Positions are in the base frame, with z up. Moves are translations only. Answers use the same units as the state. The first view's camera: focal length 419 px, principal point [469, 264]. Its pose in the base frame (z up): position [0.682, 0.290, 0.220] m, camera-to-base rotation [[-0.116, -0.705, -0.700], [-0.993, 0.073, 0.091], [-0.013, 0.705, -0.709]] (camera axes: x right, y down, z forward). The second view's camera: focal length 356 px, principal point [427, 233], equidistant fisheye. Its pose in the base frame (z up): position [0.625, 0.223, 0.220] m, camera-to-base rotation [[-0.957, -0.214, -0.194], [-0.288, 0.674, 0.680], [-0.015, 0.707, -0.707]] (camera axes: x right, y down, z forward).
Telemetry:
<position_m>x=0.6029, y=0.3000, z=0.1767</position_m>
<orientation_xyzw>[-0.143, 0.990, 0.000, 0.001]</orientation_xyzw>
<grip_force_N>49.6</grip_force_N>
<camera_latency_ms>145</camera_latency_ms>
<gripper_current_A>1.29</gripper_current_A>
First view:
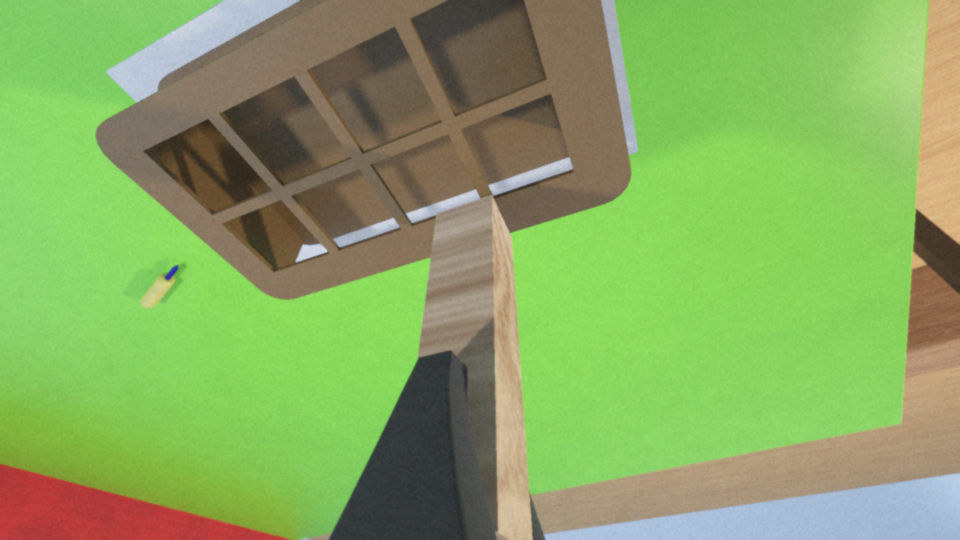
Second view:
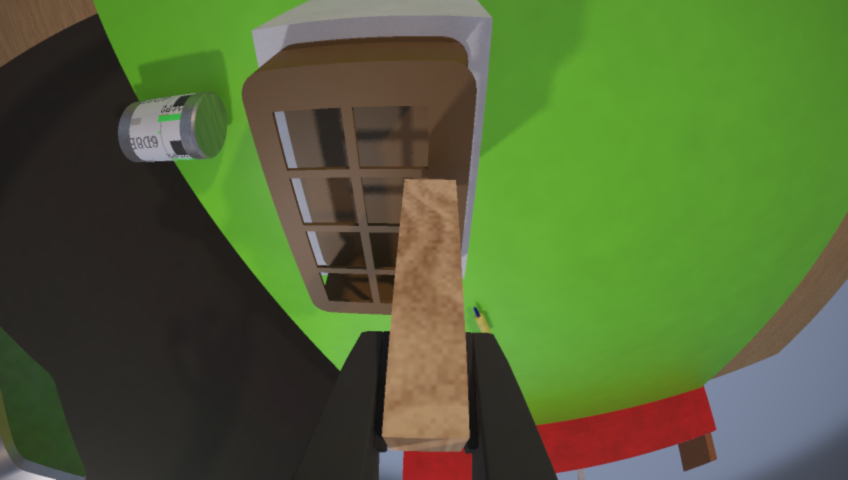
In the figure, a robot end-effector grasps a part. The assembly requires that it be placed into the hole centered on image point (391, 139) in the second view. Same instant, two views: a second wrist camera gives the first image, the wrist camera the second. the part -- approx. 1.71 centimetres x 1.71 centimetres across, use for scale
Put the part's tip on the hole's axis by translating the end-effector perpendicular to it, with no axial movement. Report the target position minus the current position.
x=0.0180, y=-0.0143, z=0.0000
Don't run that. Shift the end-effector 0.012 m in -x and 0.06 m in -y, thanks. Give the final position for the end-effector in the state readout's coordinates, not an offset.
x=0.5909, y=0.2400, z=0.1767
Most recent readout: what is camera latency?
145 ms
